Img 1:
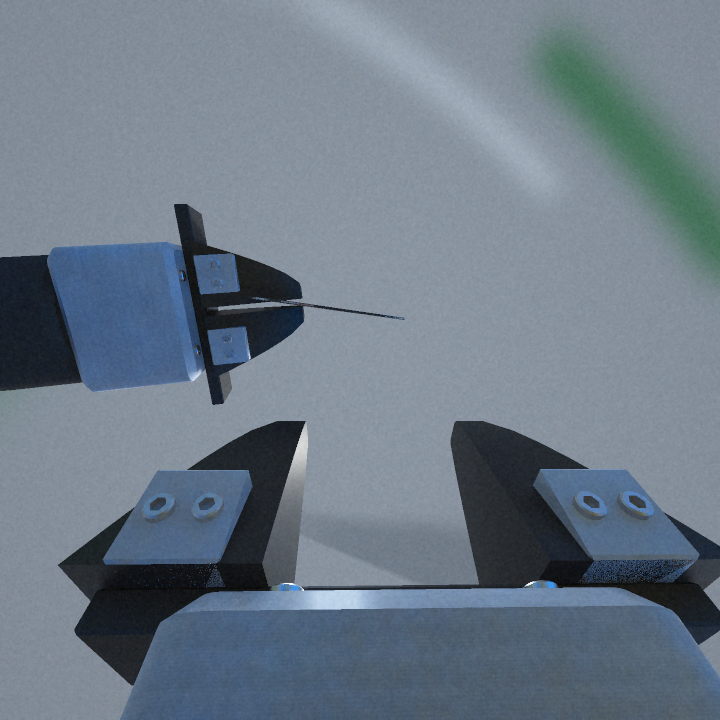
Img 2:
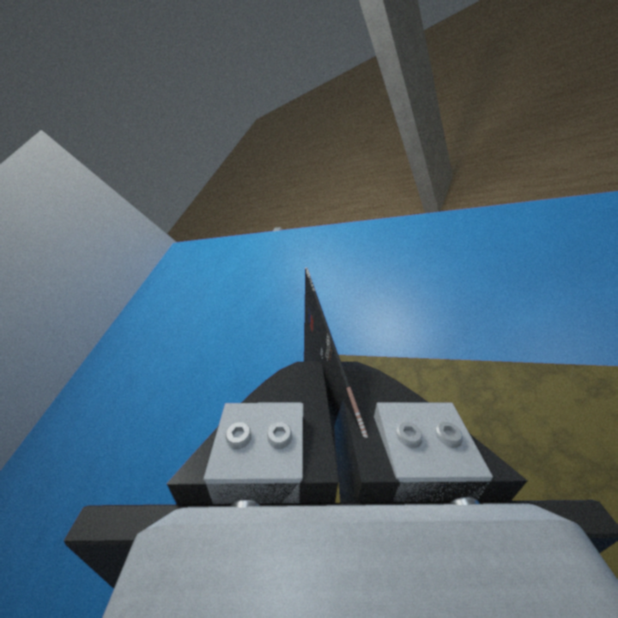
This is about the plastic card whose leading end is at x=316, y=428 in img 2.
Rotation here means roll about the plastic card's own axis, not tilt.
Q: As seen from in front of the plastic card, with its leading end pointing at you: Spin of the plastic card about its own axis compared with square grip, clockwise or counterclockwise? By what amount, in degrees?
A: 14° clockwise
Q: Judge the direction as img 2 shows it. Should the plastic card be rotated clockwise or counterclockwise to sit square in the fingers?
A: Clockwise
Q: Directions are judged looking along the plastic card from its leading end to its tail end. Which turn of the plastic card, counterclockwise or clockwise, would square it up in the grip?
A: Counterclockwise
